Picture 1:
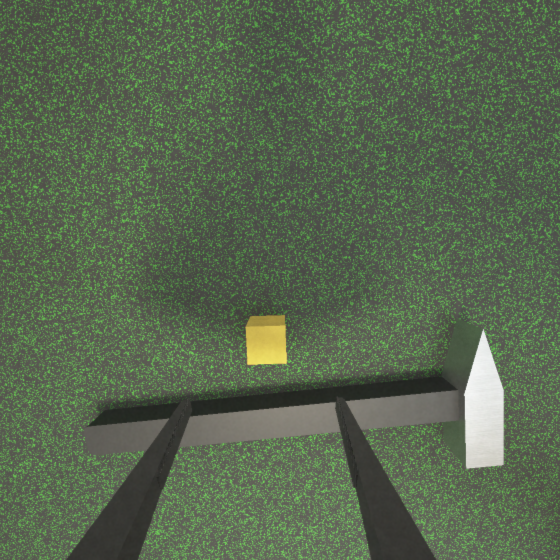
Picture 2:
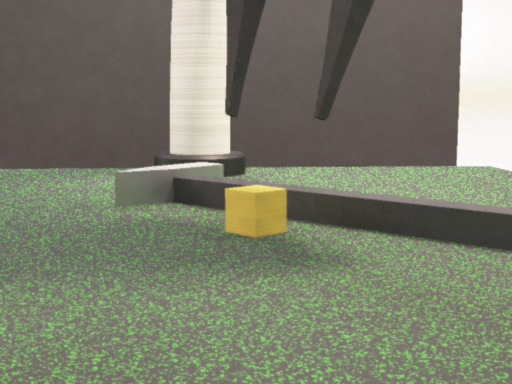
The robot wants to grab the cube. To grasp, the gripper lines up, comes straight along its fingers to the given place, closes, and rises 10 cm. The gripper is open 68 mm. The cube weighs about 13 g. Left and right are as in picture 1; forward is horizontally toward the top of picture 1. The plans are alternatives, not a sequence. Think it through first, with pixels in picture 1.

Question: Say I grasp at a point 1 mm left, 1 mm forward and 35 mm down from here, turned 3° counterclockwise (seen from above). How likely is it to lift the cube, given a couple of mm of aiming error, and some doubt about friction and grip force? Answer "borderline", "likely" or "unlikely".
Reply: Open fingertips: [209, 371] and [321, 364]
Their height above the table: 29 mm
Way in: clear.
Between the pads: nothing. They close 4 mm short of it.
Answer: unlikely

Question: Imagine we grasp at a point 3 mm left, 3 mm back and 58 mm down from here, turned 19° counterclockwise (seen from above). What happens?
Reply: Open fingertips: [219, 372] and [311, 341]
Their height above the table: 5 mm
Way in: clear.
The fingers overlap it by 16 mm from their tips.
They only catch its edge, so the first finger pushes it aside.
Answer: A finger catches its edge, and pushes it aside.

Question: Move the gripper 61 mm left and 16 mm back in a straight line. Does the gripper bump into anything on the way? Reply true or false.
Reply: Path of the gripper's tip: [263, 403] to [137, 434]
Height above the table: 63 mm to 63 mm
Nothing is in the way.
Answer: false

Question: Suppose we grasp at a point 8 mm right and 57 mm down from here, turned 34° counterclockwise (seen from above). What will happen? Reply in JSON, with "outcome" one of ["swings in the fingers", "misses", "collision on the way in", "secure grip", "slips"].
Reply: Open fingertips: [241, 380] and [322, 326]
Their height above the table: 6 mm
Way in: clear.
The fingers overlap it by 16 mm from their tips.
They meet a corner or a slope.
That's too steep for friction to hold.
Answer: {"outcome": "slips"}

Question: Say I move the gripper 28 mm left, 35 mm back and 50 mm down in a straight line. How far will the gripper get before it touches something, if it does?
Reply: Path of the gripper's tip: [263, 403] to [227, 407]
Height above the table: 63 mm to 13 mm
After 61 mm, a finger hits the hammer at [282, 411].
Answer: About 61 mm

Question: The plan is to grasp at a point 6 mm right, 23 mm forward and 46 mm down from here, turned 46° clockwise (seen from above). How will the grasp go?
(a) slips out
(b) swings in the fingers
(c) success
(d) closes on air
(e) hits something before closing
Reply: Open fingertips: [239, 288] and [315, 362]
Their height above the table: 17 mm
Way in: clear.
The fingers overlap it by 8 mm from their tips.
They meet a corner or a slope.
That's too steep for friction to hold.
Answer: a

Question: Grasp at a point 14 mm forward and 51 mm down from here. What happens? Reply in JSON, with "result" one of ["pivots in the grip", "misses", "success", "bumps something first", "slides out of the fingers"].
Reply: Open fingertips: [216, 338] and [319, 336]
Their height above the table: 12 mm
Way in: clear.
The fingers overlap it by 14 mm from their tips.
Width at the pads: 23 mm
Once gripped, the pads press on it head-on.
Weight: about 13 g
Center of mass: [267, 338]
The pads can hold that.
Answer: {"result": "success"}

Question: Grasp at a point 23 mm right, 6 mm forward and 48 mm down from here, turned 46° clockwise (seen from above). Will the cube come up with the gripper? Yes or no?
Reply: Open fingertips: [266, 314] and [339, 385]
Their height above the table: 15 mm
Way in: clear.
The fingers overlap it by 10 mm from their tips.
They only catch its edge, so the first finger pushes it aside.
Answer: No
